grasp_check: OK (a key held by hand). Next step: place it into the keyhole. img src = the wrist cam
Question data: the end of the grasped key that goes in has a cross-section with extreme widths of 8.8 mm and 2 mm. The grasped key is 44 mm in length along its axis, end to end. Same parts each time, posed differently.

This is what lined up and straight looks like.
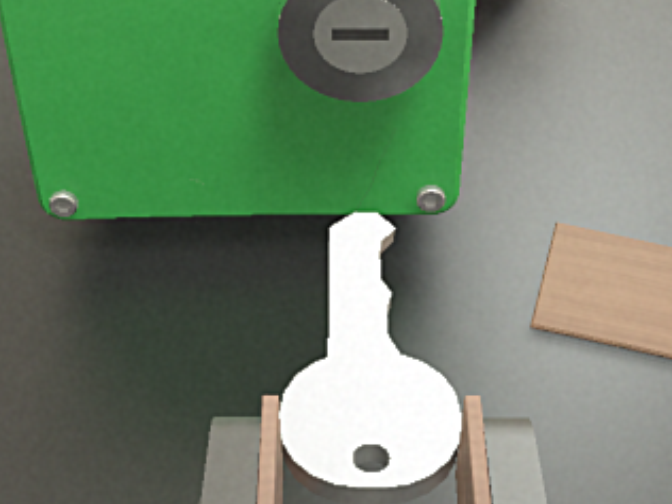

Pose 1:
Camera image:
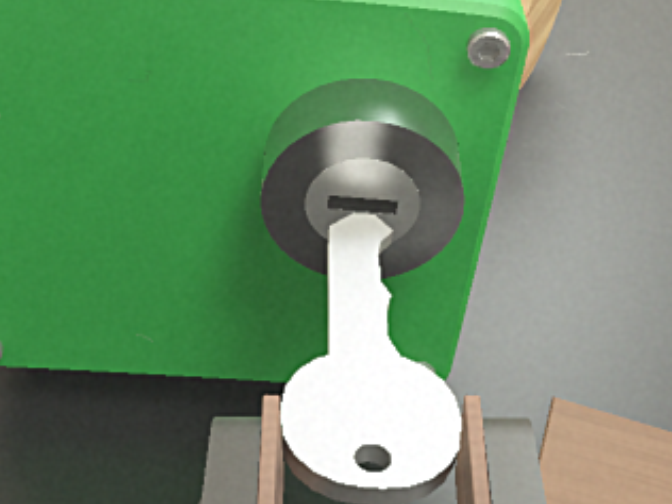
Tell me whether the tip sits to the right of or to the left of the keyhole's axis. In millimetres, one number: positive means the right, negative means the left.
0
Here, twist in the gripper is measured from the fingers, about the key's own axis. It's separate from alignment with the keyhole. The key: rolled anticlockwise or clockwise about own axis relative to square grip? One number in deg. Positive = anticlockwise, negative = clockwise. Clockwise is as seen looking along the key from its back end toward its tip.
-6
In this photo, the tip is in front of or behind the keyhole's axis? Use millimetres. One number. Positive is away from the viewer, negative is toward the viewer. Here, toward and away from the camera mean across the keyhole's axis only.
0
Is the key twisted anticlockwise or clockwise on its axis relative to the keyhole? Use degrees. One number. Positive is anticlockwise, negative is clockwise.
0
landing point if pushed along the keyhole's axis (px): (363, 204)
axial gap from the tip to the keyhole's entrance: 3 mm

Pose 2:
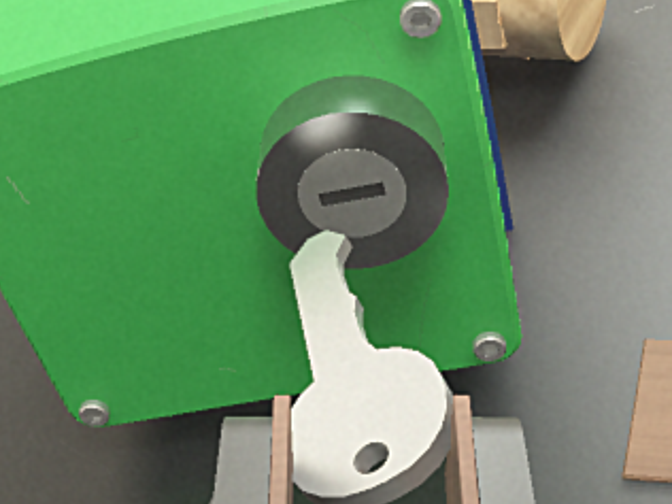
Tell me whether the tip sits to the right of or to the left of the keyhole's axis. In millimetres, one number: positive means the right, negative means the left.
-4
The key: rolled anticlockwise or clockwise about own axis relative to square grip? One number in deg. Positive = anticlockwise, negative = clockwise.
26
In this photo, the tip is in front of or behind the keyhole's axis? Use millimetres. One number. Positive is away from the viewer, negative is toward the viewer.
-1
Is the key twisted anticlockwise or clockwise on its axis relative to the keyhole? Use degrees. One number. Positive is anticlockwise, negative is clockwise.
13
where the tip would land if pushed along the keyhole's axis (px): (322, 188)
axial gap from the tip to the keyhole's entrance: 12 mm

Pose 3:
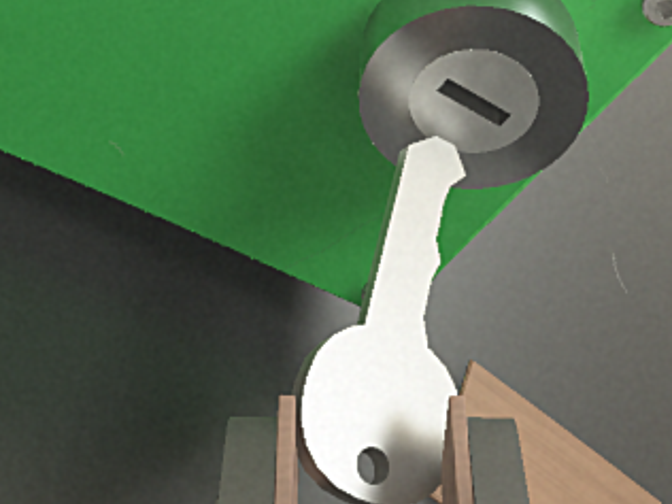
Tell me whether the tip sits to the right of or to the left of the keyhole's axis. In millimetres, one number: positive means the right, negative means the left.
-4
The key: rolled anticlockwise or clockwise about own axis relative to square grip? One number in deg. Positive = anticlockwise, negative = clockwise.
-29
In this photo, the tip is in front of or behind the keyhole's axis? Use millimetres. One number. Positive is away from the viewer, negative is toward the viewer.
5
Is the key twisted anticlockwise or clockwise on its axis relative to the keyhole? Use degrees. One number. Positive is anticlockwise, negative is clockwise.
0
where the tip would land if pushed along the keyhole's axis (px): (440, 141)
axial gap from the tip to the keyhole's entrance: 1 mm

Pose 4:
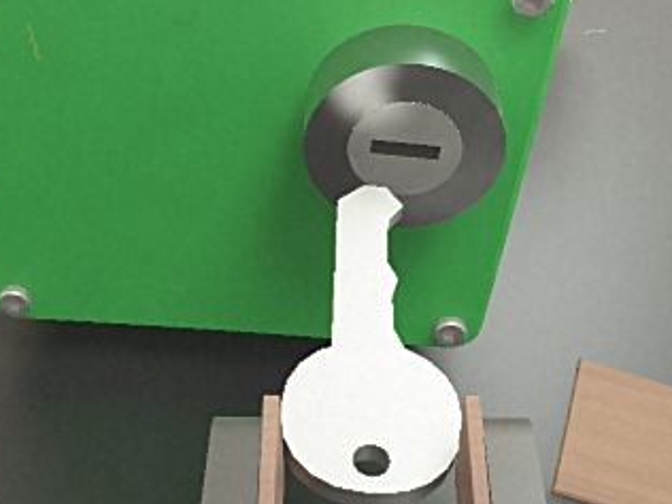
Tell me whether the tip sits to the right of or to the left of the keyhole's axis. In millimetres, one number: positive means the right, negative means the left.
-4
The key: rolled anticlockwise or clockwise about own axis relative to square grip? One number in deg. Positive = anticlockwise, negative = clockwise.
-5
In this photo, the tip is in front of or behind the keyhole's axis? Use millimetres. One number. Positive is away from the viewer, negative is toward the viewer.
1
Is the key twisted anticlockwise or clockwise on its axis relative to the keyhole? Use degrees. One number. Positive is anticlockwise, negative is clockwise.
1
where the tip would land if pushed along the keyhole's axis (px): (372, 154)
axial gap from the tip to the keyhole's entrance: 8 mm
